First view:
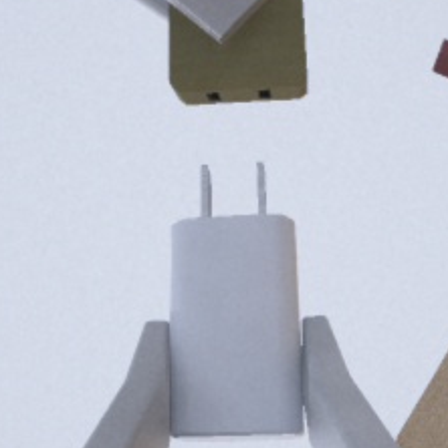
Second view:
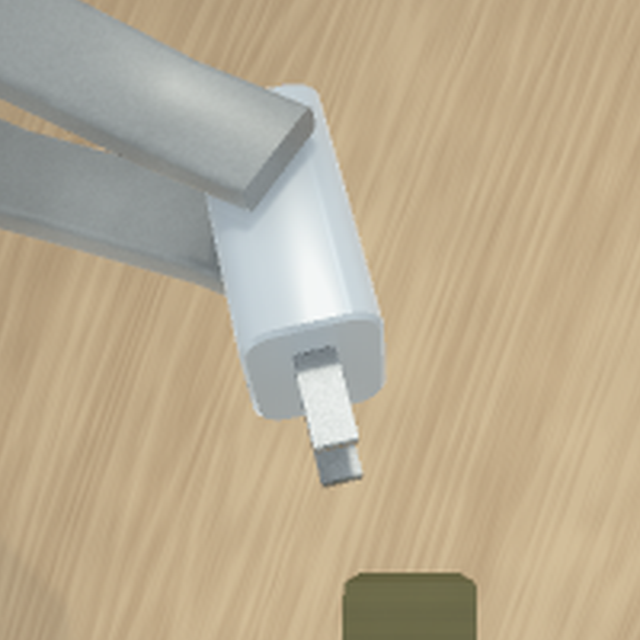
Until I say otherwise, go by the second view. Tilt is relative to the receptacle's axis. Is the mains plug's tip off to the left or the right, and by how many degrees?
The right, 14°
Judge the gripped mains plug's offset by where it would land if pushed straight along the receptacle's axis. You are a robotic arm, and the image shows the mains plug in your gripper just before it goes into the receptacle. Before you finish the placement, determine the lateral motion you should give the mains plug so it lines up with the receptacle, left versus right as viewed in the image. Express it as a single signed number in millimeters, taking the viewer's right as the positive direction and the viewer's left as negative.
+10.0 mm
